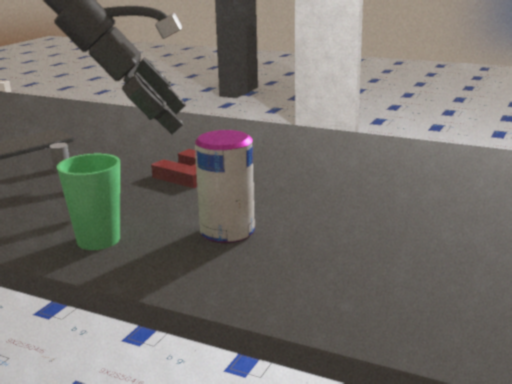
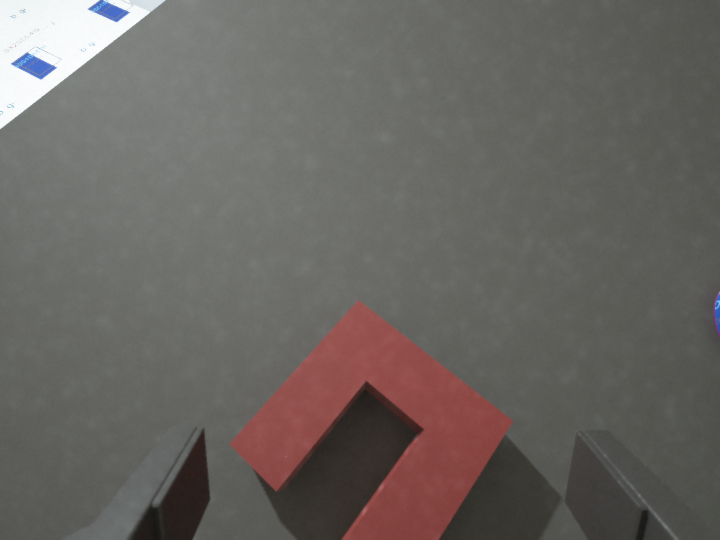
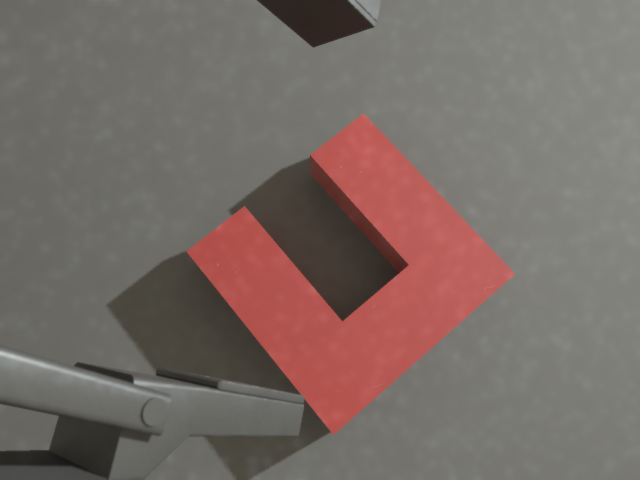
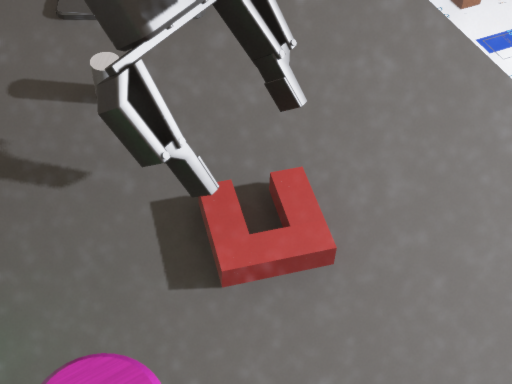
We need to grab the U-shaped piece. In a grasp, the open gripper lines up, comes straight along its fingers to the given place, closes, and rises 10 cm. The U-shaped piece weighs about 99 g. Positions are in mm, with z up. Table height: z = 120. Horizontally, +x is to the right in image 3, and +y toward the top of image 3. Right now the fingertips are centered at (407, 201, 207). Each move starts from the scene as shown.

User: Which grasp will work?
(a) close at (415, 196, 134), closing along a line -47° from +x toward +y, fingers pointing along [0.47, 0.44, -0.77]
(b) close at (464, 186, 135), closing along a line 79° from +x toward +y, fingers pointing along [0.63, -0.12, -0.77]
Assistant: (a)

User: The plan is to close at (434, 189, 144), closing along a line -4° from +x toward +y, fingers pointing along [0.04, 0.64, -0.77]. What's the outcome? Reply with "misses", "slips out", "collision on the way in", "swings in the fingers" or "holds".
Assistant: collision on the way in

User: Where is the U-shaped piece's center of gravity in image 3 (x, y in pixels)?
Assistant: (356, 277)

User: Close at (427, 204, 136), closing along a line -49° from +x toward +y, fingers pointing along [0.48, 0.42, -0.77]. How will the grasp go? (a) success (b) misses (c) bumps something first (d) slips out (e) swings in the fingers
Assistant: a

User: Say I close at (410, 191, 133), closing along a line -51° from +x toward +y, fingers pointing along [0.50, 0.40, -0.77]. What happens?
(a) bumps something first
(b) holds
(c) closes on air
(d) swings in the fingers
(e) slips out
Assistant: b

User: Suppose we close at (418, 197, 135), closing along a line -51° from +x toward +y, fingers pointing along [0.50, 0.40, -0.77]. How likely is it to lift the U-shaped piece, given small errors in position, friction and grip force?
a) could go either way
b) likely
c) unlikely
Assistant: b

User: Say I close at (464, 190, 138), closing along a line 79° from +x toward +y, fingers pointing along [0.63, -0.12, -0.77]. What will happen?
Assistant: It slips out of the fingers as they lift.

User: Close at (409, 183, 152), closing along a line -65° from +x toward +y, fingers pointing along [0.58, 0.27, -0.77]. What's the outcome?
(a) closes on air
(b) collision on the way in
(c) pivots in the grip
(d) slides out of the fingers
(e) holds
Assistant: a

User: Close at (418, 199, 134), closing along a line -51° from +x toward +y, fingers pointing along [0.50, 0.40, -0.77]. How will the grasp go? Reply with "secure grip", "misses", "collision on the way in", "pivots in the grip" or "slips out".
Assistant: secure grip

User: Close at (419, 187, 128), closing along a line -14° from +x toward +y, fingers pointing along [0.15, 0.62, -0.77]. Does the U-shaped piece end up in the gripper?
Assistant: No.

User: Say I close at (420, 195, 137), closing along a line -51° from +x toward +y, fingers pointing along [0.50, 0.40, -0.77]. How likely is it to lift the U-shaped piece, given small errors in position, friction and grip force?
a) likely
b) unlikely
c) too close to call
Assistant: a

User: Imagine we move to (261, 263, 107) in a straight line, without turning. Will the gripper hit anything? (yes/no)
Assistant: yes

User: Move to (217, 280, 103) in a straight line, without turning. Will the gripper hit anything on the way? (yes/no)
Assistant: yes
